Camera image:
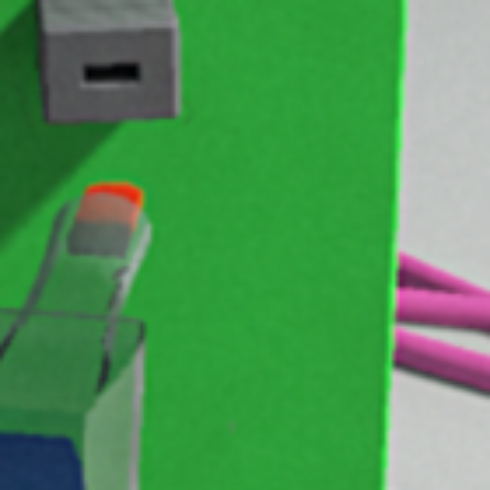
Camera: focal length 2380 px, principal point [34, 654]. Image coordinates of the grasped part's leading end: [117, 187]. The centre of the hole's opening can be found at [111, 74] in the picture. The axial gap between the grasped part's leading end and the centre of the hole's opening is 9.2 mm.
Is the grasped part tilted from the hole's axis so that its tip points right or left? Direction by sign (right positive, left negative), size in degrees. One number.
10

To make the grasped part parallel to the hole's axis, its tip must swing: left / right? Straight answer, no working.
left

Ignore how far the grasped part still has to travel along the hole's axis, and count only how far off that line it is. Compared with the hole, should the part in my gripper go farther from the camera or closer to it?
It should go closer to the camera.

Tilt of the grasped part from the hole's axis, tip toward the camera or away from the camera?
away

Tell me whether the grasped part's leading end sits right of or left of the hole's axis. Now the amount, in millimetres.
left, 1.0 mm

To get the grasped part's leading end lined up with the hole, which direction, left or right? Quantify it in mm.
right, 1.0 mm
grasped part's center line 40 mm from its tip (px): [27, 434]
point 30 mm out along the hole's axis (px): [144, 241]
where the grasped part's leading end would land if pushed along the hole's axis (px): [108, 139]
